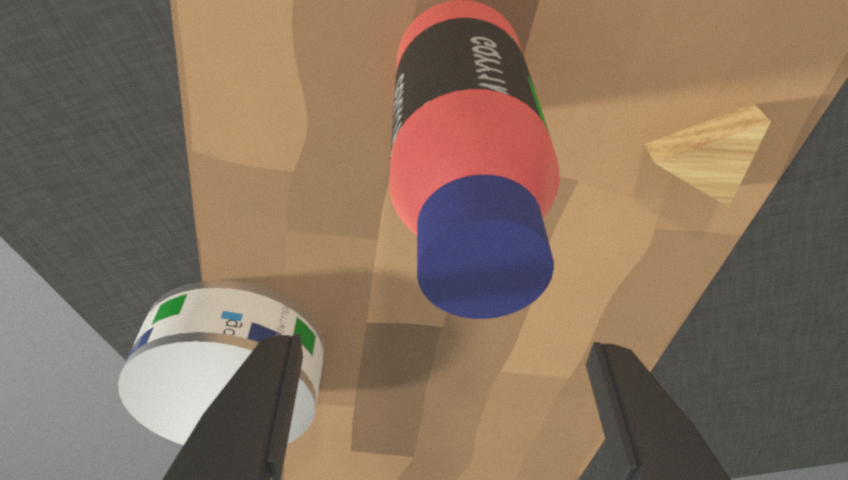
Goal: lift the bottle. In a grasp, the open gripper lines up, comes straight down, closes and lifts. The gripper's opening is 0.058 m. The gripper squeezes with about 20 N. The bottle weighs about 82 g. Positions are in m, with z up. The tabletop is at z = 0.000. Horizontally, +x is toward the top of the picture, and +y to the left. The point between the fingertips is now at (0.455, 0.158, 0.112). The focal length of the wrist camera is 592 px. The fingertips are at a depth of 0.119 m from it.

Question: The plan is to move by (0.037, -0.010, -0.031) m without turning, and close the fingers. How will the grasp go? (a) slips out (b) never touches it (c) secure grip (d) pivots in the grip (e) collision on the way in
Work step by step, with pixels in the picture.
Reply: Open fingertips: (352, 101) and (639, 113)
Their height above the table: 0.081 m
Way in: clear.
Between the pads: nothing. They close 0.008 m to the side of it.
Answer: b
